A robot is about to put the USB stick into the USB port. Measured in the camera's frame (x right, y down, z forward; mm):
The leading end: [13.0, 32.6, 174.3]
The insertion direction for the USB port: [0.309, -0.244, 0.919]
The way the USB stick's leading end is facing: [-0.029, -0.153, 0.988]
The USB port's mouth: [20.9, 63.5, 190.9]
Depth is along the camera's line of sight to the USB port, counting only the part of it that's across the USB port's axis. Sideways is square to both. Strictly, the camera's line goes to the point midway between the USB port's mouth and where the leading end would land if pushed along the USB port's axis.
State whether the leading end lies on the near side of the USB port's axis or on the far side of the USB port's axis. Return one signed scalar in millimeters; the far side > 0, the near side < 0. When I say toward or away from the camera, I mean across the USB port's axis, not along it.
-30.3
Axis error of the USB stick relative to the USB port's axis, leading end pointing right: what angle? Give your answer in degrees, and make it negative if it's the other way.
-16
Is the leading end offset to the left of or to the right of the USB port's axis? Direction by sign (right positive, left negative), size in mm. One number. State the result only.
-16.6
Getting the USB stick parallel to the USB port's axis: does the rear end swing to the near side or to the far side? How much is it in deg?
far side, 13°
